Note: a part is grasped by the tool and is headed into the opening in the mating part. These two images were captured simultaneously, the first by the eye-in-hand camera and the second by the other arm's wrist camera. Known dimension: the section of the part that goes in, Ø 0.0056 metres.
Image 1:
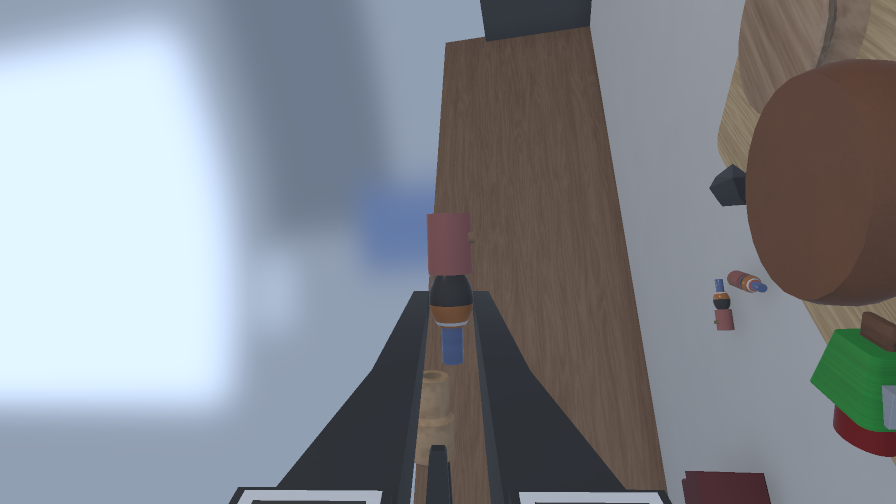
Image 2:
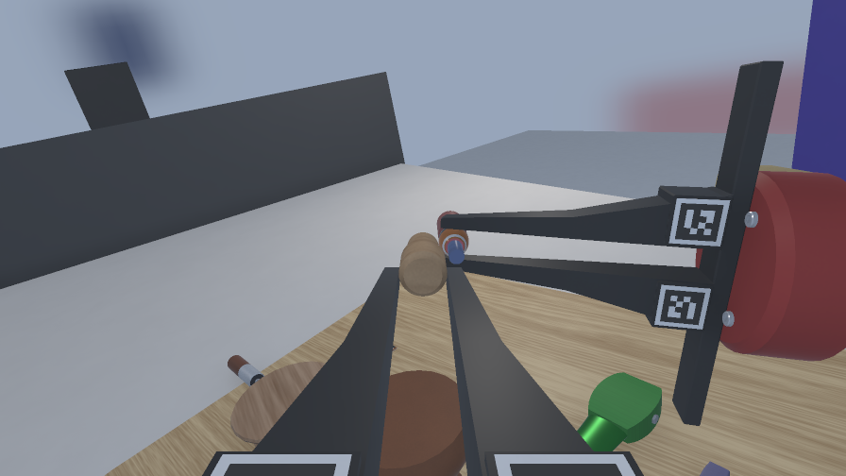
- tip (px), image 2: (456, 257)
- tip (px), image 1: (453, 362)
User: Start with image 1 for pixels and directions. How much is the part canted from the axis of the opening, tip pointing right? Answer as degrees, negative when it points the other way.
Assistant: 2
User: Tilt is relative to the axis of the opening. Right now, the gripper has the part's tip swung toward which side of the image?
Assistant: Right
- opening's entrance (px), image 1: (431, 375)
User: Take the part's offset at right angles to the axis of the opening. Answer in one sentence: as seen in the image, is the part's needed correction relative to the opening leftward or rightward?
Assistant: Its needed correction is leftward.
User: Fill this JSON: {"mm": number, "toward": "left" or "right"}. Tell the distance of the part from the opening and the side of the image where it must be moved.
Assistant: {"mm": 6.0, "toward": "left"}
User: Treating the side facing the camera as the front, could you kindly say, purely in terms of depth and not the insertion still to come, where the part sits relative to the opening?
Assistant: In front of it
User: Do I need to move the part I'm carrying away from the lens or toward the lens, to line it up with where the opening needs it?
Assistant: I need to move it away from the lens.
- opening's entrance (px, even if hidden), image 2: (422, 247)
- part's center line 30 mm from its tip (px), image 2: (451, 230)
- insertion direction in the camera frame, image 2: [0.00, 0.30, -0.96]
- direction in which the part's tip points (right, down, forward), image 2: [0.00, 0.33, -0.94]
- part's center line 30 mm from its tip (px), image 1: (449, 250)
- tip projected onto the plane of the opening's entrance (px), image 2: (458, 264)
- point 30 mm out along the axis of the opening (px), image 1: (431, 274)
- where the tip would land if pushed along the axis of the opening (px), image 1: (453, 390)
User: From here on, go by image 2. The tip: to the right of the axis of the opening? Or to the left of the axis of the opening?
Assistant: right
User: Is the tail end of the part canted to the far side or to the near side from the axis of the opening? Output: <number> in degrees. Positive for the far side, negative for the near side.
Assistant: -2
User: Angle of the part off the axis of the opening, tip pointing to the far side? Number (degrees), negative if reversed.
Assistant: 2
